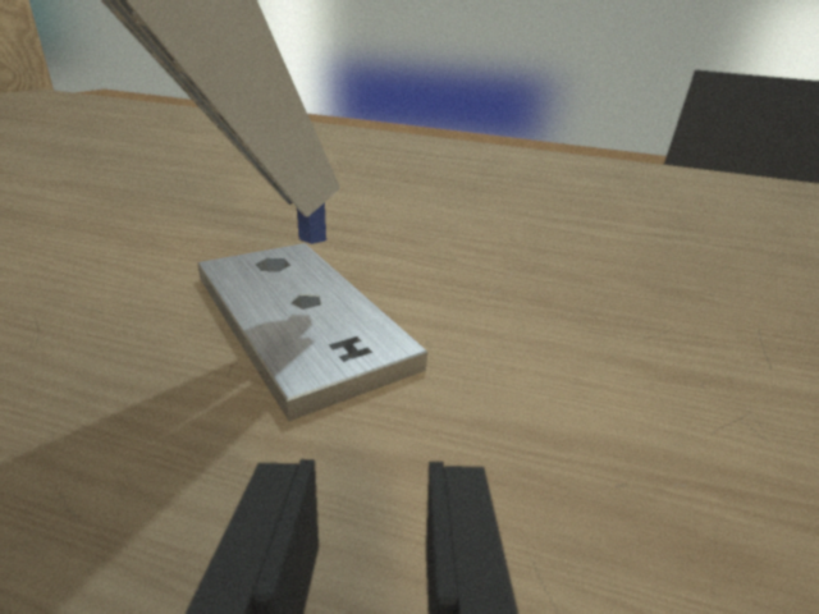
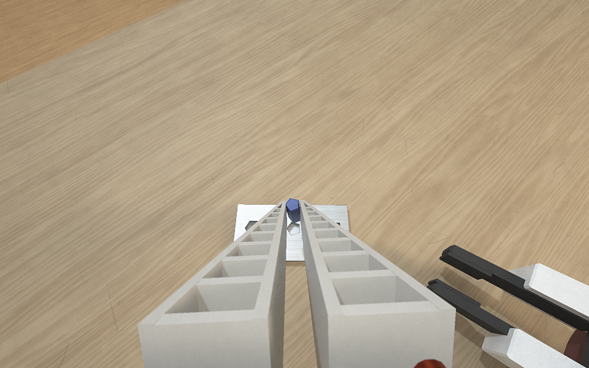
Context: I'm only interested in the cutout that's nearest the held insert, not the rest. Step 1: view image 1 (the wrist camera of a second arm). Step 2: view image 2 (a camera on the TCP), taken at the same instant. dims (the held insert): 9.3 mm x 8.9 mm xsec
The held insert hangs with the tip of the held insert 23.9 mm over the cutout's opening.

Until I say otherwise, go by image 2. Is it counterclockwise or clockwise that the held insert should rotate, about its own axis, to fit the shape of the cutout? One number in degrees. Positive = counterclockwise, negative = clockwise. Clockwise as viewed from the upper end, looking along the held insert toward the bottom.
-3
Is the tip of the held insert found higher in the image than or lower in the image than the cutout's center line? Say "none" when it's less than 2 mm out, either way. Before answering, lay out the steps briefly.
Bottom at (295, 217), cutout at (293, 228)
Gap along the axis ≈ 23.9 mm
Pushed straight in, it lands at (295, 225)
Its miss has a component of 3.3 px up in the image
Scale that way ≈ 1.19 px/mm
Offset = 3.3 / 1.19 = 2.8 mm
So: Higher
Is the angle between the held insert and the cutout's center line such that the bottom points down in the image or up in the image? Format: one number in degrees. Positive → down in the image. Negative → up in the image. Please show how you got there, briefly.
Bottom at (295, 217)
30 mm back along its center line: (292, 204)
If it were straight, that would be at (294, 204)
The difference has a component of 0.1 px down in the image
At about 1.53 px/mm, that's 0.1 / 1.53 = 0.1 mm
Its upper end leans asin(0.1 / 30) = 0° that way
So: 0
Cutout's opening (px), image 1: (306, 301)
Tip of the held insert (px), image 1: (313, 239)
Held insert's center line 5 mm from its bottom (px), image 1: (312, 225)
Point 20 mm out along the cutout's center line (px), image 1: (304, 250)
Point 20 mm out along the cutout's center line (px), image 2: (293, 222)
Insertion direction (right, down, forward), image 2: [0.01, 0.40, 0.92]
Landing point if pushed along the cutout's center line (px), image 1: (315, 301)
